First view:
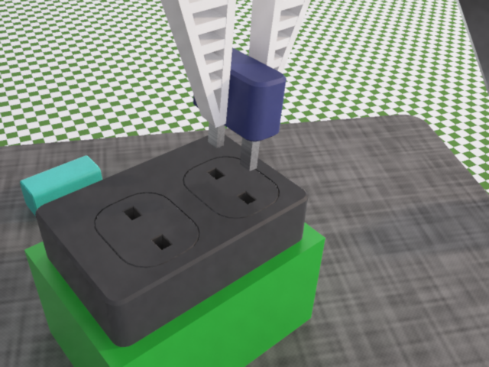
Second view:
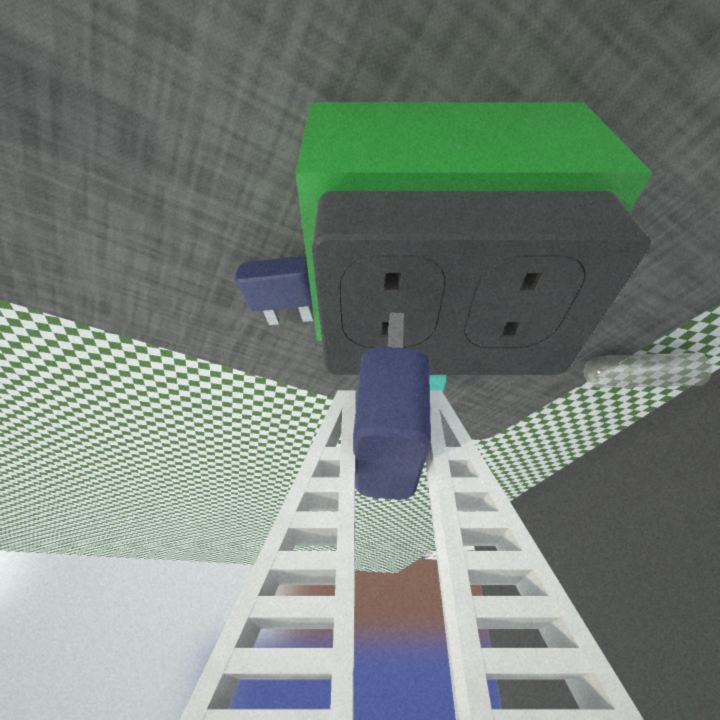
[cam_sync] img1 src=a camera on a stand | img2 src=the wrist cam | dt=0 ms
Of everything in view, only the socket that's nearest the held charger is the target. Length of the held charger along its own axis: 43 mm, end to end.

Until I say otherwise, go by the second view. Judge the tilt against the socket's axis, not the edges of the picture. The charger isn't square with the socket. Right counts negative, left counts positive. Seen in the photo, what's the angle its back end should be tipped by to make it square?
-5°
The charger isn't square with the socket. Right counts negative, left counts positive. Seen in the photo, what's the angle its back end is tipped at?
5°
